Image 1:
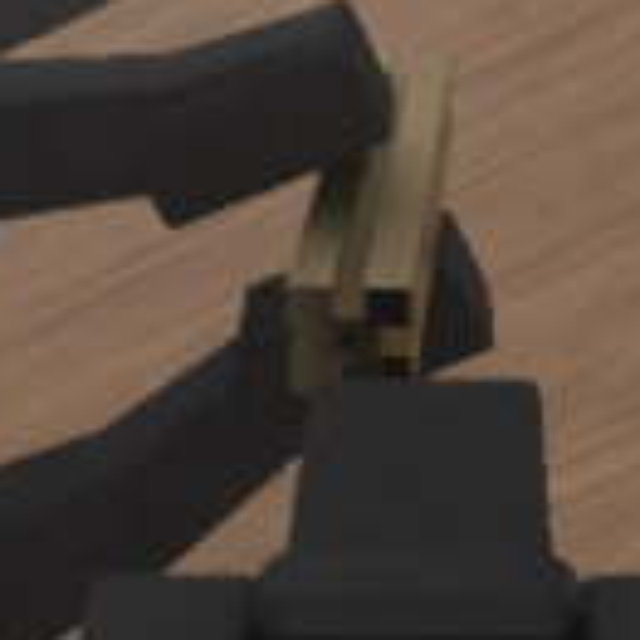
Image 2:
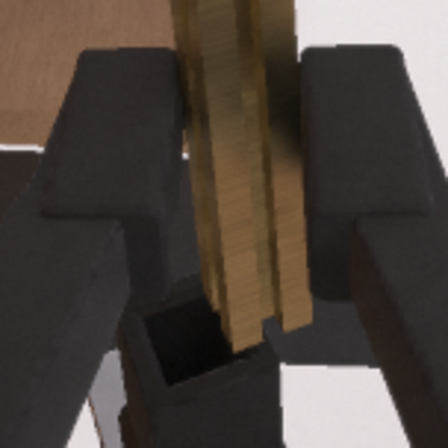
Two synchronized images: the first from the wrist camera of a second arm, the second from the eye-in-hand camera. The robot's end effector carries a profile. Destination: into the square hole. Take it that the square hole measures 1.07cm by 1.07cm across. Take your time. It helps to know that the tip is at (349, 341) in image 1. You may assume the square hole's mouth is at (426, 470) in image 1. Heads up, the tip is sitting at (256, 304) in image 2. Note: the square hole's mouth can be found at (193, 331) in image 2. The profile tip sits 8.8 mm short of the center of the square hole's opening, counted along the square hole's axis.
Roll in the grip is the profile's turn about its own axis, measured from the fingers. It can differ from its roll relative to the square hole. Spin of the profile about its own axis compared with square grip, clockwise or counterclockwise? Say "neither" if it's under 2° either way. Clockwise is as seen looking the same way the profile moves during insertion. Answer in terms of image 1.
Counterclockwise
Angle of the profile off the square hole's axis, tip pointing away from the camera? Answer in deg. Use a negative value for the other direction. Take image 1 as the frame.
0
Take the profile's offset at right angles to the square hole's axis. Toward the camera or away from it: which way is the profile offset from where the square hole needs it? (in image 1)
Toward
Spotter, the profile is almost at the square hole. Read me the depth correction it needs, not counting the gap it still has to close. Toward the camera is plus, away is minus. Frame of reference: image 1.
-6 mm
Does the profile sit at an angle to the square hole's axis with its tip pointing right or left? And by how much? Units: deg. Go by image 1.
3° left
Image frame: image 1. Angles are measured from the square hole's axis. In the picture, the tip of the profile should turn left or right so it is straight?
right
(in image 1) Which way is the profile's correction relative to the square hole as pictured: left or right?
Right
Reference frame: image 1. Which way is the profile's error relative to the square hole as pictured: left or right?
Left
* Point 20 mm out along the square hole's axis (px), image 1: (431, 338)
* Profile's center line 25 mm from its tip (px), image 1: (380, 205)
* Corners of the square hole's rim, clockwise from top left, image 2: (141, 312), (217, 285), (248, 350), (166, 382)
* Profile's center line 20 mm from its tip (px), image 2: (245, 174)
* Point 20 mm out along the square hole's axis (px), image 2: (182, 216)
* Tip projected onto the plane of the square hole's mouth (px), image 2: (259, 354)
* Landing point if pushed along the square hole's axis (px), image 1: (342, 401)
